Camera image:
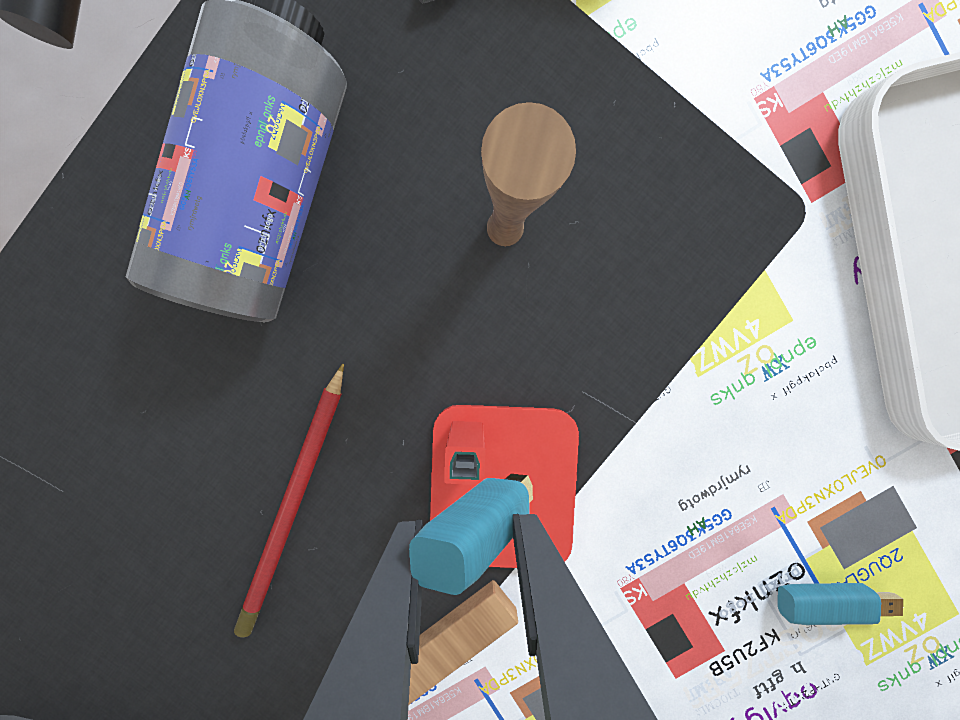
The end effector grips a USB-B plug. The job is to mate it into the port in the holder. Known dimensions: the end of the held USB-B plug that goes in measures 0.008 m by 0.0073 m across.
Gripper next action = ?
Tilt the USB-B plug's back end 27° to the right, pivoting on its tip. Twist it 5° clockwise, as seen from its back end. Shift the USB-B plug 17.4 mm to the left and 2.0 mm toward the viewer. Then guide it straight in.
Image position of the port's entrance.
[464, 465]
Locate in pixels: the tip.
[520, 485]
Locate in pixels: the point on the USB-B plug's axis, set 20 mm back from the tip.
[493, 511]
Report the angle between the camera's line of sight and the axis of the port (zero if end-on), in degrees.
17
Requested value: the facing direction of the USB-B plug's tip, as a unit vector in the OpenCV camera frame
[0.45, -0.10, 0.89]
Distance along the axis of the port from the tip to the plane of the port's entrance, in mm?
20.3 mm
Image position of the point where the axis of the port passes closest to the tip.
[463, 485]
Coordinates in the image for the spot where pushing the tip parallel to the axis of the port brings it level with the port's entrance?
[514, 466]
